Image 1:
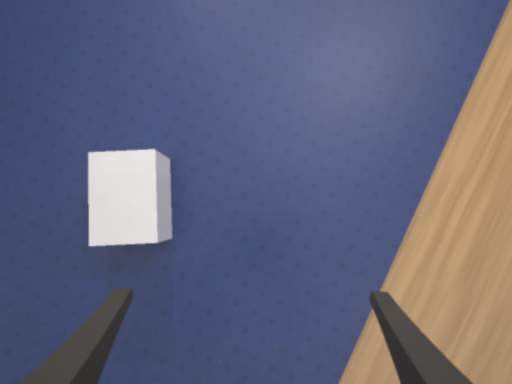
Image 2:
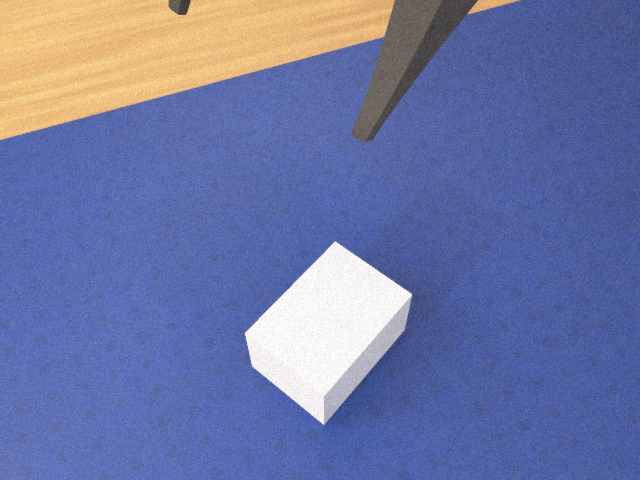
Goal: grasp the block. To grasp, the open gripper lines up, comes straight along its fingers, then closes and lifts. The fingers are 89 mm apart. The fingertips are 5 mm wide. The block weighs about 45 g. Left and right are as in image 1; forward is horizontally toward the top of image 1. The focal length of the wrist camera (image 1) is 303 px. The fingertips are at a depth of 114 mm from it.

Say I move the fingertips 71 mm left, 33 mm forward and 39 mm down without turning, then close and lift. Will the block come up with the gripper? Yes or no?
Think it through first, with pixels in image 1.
Open fingertips: [24, 205] and [199, 208]
Their height above the table: 34 mm
Way in: clear.
Between the pads: nothing. They close 4 mm short of it.
Answer: No

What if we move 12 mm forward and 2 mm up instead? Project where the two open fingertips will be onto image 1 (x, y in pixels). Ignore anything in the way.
[131, 260] and [371, 263]

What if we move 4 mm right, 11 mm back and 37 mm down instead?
[170, 296] and [350, 298]
